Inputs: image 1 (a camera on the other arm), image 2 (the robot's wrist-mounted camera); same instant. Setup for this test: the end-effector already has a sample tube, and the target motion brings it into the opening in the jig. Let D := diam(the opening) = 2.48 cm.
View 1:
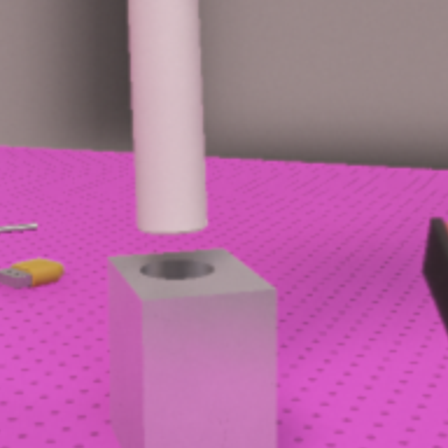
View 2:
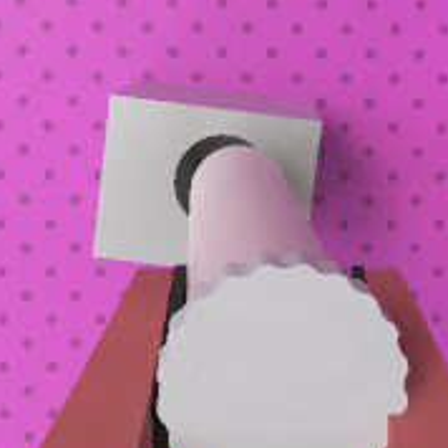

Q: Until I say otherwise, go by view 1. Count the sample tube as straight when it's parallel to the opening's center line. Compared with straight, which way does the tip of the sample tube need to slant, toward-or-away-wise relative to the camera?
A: Away from the camera
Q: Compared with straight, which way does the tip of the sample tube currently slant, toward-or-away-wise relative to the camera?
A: Toward the camera
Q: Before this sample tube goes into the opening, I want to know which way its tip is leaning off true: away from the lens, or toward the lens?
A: Toward the lens
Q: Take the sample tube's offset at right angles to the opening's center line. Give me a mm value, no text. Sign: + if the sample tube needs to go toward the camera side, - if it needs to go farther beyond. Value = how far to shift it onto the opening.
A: 4.1
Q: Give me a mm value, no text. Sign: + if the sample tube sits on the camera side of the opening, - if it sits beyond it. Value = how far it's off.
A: -4.1
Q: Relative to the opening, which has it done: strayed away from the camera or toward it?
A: away
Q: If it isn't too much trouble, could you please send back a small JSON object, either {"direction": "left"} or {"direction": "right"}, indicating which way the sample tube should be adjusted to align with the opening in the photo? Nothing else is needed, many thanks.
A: {"direction": "right"}
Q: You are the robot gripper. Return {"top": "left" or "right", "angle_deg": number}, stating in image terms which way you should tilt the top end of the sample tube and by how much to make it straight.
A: {"top": "right", "angle_deg": 1.6}
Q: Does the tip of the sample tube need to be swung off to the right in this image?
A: No.
